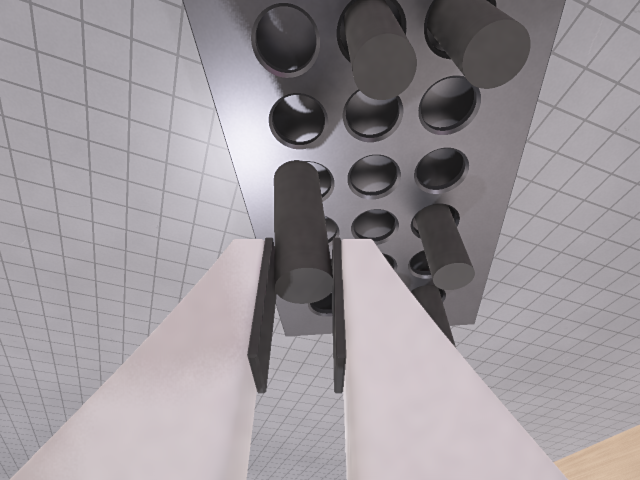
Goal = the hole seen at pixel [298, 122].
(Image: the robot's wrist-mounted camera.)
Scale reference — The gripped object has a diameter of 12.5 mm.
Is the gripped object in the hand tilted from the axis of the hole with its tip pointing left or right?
left

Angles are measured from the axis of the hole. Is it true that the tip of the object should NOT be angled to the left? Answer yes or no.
yes

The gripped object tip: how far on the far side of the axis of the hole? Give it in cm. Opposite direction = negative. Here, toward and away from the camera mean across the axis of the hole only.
0.97

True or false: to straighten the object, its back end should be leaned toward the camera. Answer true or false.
true

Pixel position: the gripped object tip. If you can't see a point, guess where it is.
[296, 179]

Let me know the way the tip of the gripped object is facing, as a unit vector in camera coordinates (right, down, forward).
[-0.09, -0.72, 0.68]

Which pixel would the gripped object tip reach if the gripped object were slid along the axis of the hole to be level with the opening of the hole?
[298, 152]

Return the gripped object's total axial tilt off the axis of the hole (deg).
6
